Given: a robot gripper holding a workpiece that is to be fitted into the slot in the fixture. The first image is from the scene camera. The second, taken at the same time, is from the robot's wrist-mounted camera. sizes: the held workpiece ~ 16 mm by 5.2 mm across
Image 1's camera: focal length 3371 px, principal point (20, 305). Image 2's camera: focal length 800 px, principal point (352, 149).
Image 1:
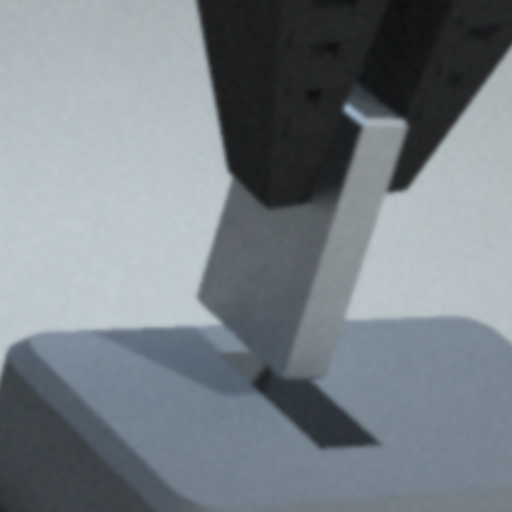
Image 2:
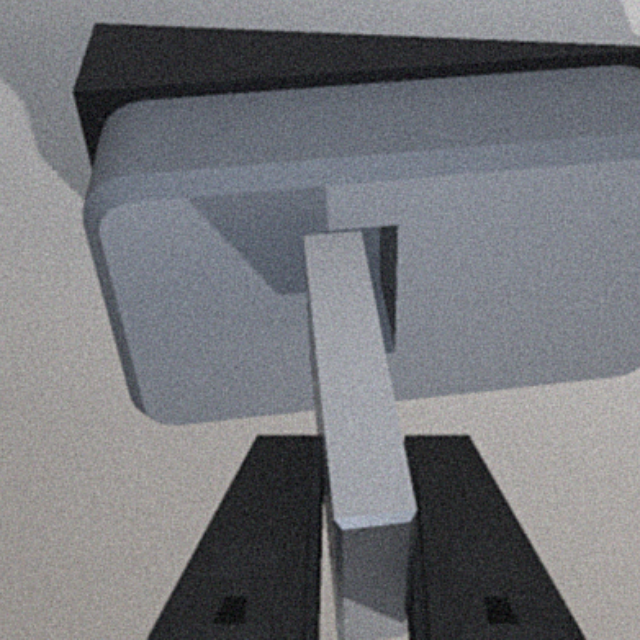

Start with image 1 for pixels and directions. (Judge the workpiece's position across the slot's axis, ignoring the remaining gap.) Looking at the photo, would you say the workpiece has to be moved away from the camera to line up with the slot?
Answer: No
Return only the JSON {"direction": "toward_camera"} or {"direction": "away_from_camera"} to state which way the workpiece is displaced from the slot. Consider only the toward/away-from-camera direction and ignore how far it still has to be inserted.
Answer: {"direction": "away_from_camera"}
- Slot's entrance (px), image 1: (298, 398)
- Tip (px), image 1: (258, 341)
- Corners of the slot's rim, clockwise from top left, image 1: (216, 353), (278, 350), (383, 445), (320, 449)
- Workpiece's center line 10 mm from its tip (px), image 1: (287, 250)
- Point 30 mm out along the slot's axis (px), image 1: (388, 121)
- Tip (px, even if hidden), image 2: (333, 293)
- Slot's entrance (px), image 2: (360, 296)
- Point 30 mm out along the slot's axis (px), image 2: (413, 591)
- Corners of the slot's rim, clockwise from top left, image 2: (320, 231), (398, 224), (395, 352), (326, 359)
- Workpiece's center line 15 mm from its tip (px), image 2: (352, 427)
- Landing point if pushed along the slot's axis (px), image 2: (329, 265)
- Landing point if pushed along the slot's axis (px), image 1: (247, 375)
